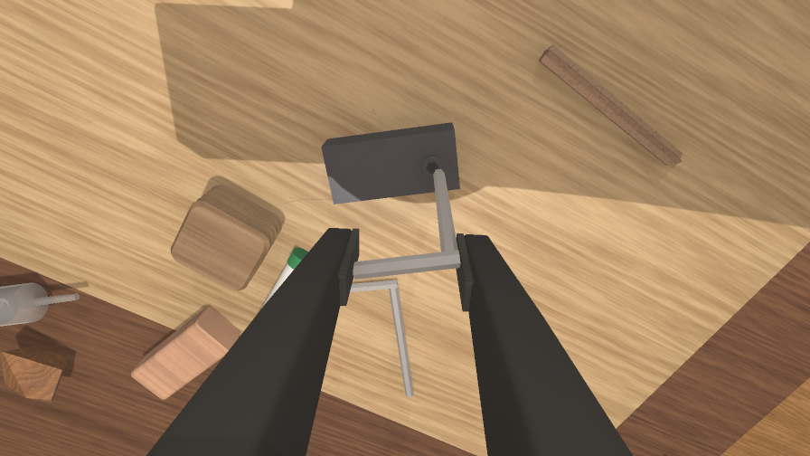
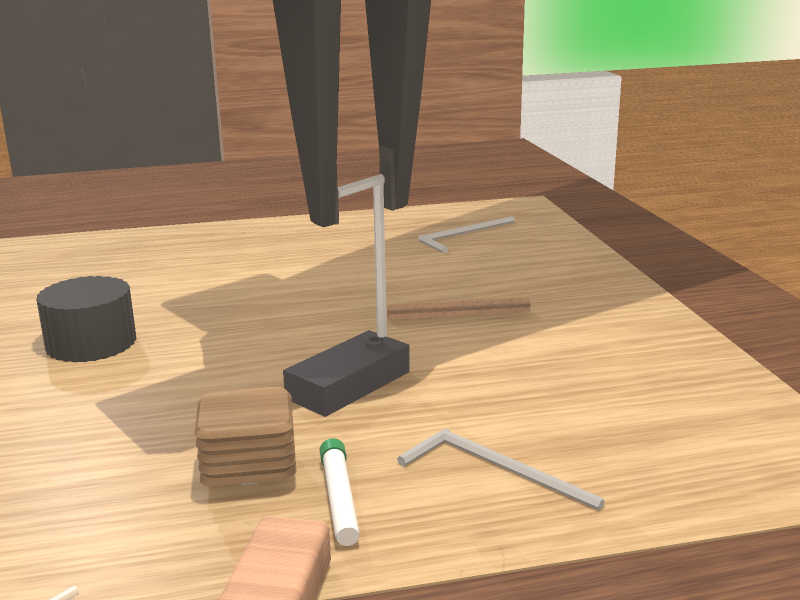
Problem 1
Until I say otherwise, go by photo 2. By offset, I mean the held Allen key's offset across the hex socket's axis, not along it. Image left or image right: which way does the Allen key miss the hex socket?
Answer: Image right

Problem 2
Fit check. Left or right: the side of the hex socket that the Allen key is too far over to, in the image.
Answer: Right

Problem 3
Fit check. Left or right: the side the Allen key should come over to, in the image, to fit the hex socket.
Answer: Left
